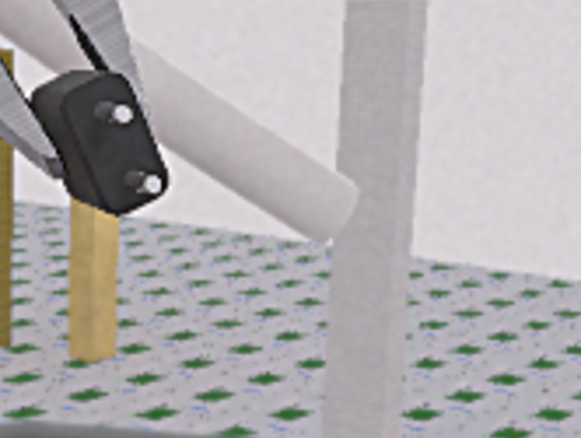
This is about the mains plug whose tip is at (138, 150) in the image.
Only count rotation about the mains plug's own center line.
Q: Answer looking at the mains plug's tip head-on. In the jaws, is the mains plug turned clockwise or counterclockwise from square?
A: clockwise

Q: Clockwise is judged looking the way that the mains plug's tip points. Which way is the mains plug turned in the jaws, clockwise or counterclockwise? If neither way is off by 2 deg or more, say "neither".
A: counterclockwise

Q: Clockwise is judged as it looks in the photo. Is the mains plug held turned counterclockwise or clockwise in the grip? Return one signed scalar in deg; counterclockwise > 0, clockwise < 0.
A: -5

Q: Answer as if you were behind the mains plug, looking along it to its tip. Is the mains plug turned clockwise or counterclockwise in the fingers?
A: counterclockwise
